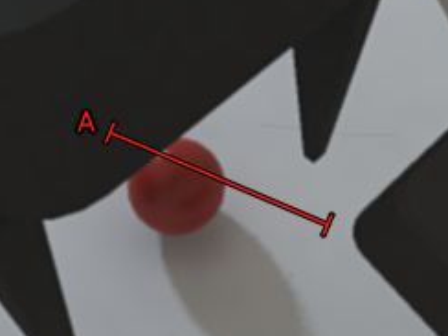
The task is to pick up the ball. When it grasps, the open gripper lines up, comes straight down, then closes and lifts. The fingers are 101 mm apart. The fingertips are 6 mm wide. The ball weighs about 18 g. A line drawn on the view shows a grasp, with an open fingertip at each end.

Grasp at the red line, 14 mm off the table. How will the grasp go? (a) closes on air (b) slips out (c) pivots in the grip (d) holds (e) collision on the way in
b
